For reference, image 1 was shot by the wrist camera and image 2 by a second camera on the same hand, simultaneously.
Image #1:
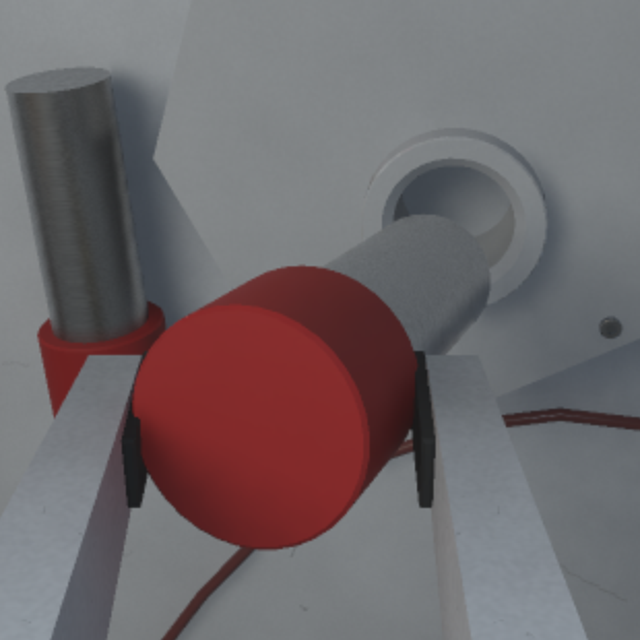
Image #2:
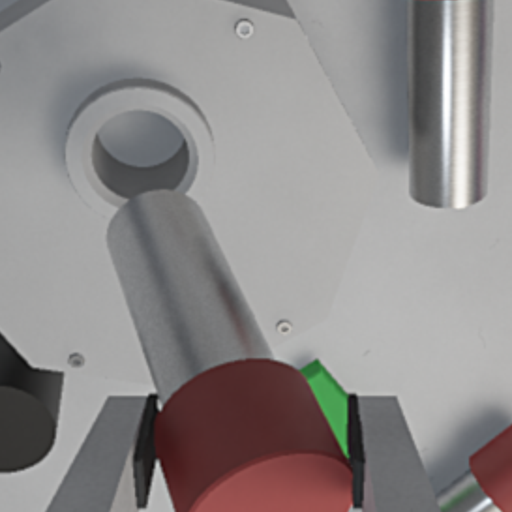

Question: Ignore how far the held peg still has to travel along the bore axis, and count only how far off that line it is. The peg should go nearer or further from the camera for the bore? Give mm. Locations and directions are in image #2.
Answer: Nearer, 3 mm.
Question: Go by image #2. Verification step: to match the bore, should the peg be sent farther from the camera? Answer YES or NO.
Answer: NO
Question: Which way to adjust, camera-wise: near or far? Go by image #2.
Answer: Near.
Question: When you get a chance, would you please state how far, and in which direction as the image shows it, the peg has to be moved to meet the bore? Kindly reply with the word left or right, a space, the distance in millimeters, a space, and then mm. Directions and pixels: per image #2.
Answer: left 4 mm
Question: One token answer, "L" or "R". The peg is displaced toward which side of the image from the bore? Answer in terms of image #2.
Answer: R
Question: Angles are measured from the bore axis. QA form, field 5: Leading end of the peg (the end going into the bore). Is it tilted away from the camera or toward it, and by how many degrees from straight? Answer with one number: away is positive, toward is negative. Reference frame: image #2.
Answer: -8°
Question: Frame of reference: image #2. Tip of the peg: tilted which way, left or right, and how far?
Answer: 13° to the left
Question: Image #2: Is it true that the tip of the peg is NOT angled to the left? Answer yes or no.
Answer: no
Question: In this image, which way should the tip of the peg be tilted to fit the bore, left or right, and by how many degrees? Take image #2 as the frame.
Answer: Right, 13 degrees
